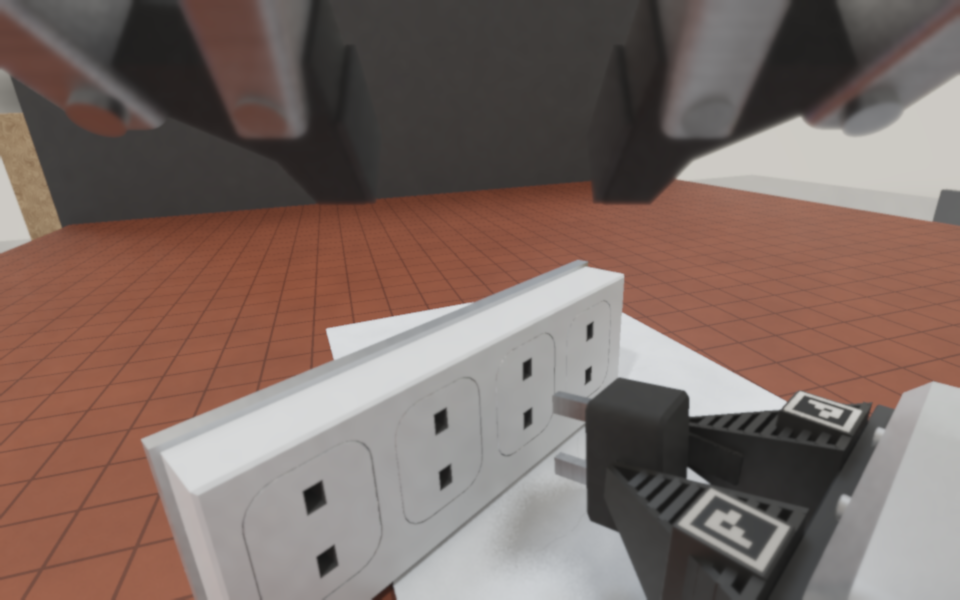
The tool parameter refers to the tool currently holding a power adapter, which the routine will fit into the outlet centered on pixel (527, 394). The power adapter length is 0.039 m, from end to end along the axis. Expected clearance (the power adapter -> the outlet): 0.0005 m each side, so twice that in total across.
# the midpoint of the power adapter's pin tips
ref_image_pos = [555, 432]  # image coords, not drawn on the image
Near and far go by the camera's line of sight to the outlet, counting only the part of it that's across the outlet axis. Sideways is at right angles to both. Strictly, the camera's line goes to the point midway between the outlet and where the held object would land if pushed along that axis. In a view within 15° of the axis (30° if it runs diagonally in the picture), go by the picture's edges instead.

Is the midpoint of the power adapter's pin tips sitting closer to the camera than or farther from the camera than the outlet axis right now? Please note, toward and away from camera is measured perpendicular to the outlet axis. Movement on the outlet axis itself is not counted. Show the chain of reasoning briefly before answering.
Leading end at [555, 432], outlet at [527, 394]
Gap along the axis ≈ 26.0 mm
Pushed straight in, it lands at [496, 404]
Its miss has a component of 24.7 px closer to the camera
Scale that way ≈ 1.49 px/mm
Offset = 24.7 / 1.49 = 16.6 mm
Answer: closer
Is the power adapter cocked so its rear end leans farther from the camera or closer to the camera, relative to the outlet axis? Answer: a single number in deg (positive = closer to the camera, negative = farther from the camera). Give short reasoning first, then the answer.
Leading end at [555, 432]
30 mm back along its center line: [646, 459]
If it were straight, that would be at [641, 472]
The difference has a component of 0.6 px farther from the camera
At about 1.17 px/mm, that's 0.6 / 1.17 = 0.5 mm
Its rear end leans asin(0.5 / 30) = 1° that way, so its leading end points closer to the camera
Answer: -1
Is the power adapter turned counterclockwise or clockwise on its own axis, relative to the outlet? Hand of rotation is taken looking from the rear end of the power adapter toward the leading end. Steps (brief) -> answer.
Across its leading end, its midline runs from [554, 392] to [556, 471]
Matched to the outlet, that would run from [552, 393] to [558, 469]
So it's rolled about 4° clockwise
Answer: clockwise
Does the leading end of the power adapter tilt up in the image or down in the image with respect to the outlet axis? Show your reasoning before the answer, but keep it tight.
Leading end at [555, 432]
30 mm back along its center line: [646, 459]
If it were straight, that would be at [641, 472]
The difference has a component of 13.9 px up in the image
At about 3.52 px/mm, that's 13.9 / 3.52 = 3.9 mm
Its rear end leans asin(3.9 / 30) = 7° that way, so its leading end points down in the image
Answer: down
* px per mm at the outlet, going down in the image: 2.6
